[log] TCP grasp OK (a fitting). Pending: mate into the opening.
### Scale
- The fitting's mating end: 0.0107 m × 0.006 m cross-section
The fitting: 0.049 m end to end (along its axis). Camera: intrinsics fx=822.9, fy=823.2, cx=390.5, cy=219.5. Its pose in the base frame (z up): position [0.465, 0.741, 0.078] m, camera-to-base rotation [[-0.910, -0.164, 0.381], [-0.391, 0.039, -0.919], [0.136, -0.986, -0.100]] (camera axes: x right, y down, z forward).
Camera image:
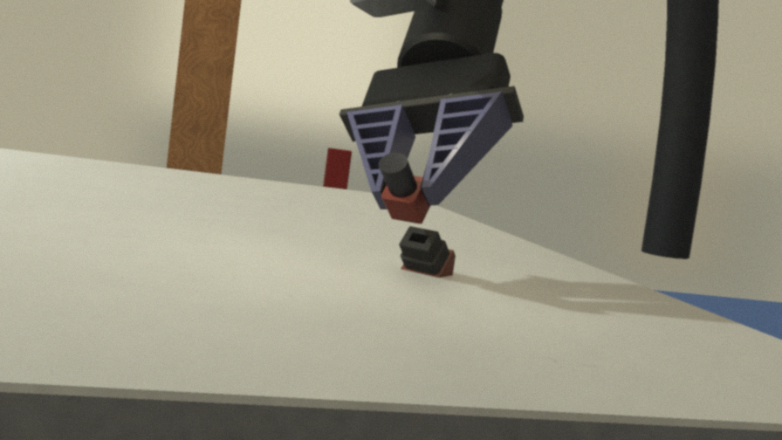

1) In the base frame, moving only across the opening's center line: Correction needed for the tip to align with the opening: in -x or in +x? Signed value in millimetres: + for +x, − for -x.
0.4
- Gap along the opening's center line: 12.8 mm
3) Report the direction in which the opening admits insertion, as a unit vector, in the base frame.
[-0.09, -0.73, -0.68]
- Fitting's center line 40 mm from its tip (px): (397, 173)
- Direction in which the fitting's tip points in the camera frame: [0.27, 0.61, 0.74]
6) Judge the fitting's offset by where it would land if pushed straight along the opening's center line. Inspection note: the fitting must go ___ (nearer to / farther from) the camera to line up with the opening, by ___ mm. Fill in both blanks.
Nearer to, 2.8 mm
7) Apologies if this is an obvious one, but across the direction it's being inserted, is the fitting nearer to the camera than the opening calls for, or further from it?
further
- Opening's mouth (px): (418, 238)
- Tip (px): (415, 219)
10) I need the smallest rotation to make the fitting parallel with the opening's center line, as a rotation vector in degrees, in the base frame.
[3, 1, -1]
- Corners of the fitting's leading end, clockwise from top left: (410, 213), (425, 216), (421, 224), (406, 221)
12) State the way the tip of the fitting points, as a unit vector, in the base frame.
[-0.07, -0.76, -0.64]
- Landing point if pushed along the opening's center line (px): (421, 233)
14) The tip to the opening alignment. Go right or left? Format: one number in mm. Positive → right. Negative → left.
-2.6
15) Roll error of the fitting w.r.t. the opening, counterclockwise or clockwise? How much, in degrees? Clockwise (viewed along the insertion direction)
Counterclockwise, 2.1°
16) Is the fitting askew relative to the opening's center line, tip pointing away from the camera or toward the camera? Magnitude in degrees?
Away, 3.3°
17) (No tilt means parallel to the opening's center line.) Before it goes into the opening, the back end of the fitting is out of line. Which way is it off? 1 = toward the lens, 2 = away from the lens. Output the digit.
1
